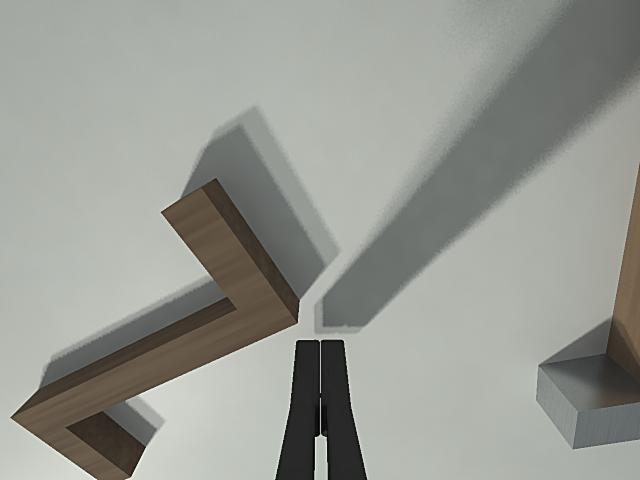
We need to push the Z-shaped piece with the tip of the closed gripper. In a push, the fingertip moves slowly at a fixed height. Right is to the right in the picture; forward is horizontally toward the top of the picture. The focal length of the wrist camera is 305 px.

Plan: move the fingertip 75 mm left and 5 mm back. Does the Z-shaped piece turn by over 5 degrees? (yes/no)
yes

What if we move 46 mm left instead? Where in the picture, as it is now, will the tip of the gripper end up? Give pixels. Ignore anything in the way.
[222, 354]
